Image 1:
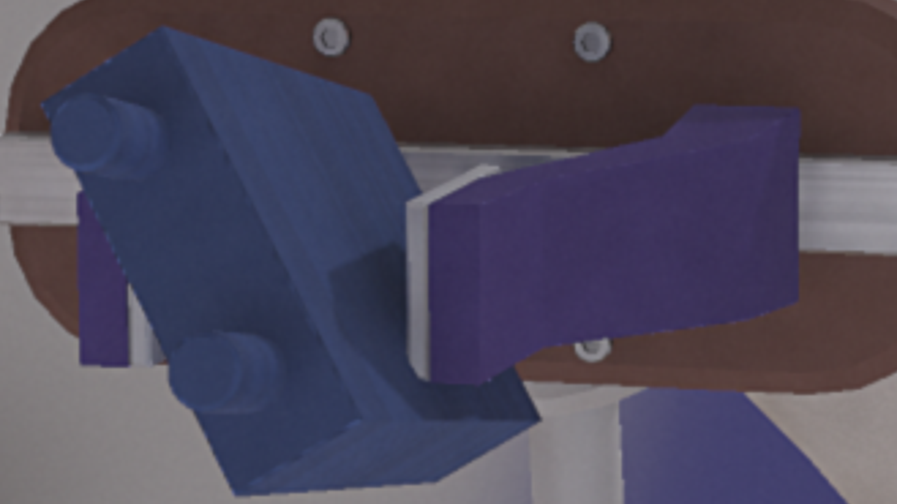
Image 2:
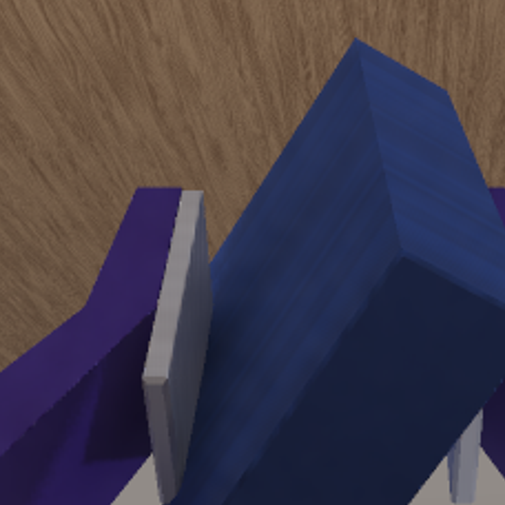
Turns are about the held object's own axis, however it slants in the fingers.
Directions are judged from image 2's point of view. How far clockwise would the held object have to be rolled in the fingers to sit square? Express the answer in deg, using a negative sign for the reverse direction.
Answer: -32

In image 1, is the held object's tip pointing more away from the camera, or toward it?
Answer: toward

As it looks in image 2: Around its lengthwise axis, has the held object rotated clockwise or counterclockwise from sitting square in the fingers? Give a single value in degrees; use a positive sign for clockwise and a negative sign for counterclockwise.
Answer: 32
